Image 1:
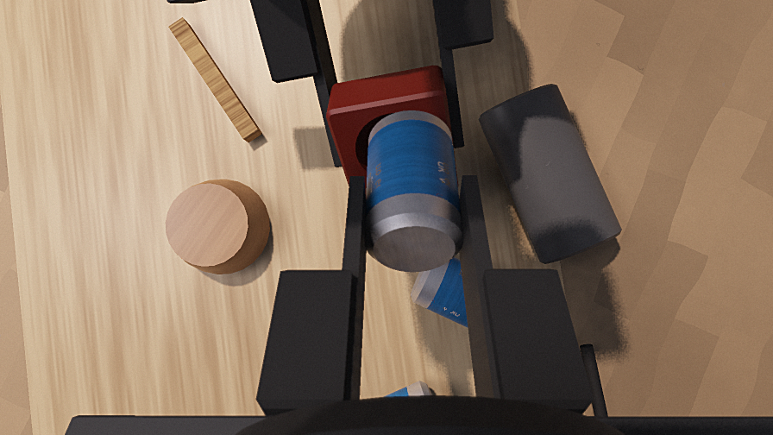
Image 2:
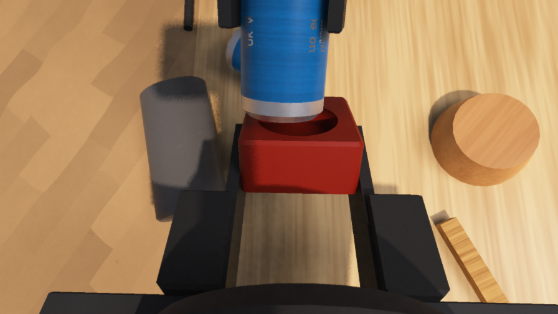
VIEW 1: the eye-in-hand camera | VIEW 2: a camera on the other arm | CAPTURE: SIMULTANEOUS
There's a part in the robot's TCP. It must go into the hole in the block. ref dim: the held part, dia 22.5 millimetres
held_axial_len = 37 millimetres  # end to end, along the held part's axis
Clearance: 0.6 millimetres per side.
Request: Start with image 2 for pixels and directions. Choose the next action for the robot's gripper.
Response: Swing the part's tail end 9.5 deg to the near side, pivoting on its leading end. Shift the part 4.5 mm right and 5.3 mm to the far side. Then slide it straight in.
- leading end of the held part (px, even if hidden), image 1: (409, 138)
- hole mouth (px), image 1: (396, 149)
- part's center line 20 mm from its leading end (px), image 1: (411, 194)
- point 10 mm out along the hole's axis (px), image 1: (396, 170)
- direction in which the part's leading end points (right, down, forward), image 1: [0.00, -0.79, 0.61]
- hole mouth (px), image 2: (297, 118)
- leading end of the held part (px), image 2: (281, 114)
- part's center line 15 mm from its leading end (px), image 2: (284, 57)
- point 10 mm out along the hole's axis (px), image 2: (298, 85)
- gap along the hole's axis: 3.4 mm
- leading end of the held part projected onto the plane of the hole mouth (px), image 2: (281, 125)
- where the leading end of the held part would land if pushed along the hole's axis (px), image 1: (409, 131)
